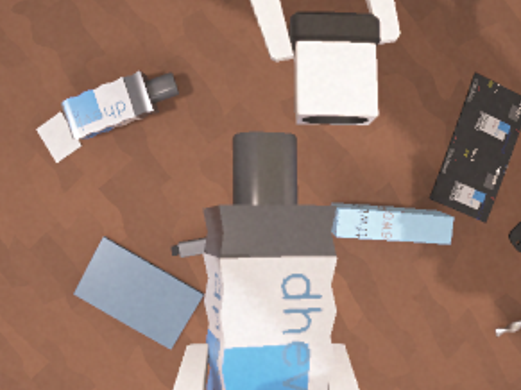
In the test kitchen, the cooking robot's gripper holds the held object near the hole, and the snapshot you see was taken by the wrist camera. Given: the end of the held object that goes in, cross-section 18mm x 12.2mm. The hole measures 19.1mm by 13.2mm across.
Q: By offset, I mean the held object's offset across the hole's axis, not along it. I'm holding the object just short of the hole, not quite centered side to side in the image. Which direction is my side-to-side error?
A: Leftward.
